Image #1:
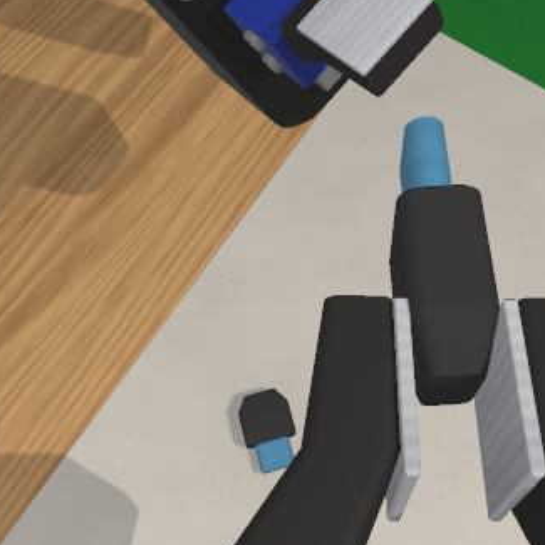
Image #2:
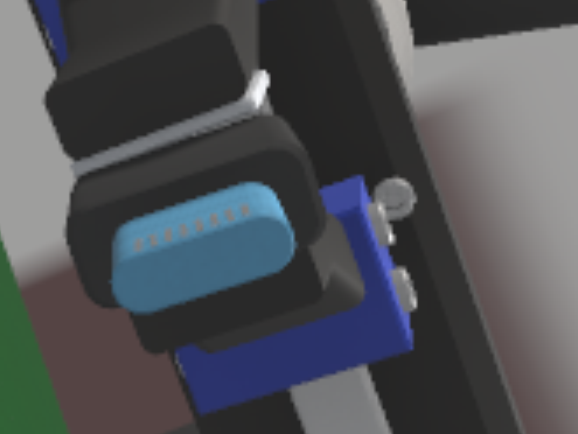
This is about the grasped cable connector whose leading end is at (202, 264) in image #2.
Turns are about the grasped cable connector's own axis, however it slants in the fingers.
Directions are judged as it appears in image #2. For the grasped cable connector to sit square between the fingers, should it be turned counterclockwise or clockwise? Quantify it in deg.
3° counterclockwise
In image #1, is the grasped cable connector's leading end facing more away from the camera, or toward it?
away
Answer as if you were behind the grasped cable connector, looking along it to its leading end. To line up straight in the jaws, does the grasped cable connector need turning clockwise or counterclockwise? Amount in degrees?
3° clockwise
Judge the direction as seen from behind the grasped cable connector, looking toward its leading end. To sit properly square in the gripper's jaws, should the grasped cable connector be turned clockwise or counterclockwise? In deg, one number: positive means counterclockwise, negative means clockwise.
-3
